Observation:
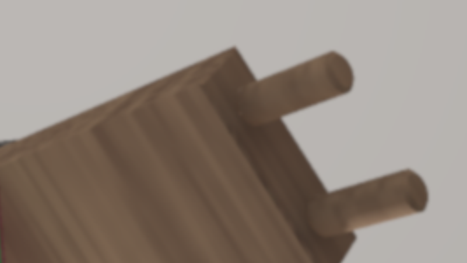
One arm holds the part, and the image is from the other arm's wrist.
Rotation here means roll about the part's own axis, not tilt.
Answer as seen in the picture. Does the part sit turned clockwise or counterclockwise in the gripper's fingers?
Counterclockwise

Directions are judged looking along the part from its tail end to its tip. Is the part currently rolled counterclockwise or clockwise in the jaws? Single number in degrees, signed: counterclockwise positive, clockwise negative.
-25.8

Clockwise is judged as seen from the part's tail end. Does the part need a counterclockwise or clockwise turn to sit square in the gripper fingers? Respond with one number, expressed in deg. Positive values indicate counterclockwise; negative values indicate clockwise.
25.8
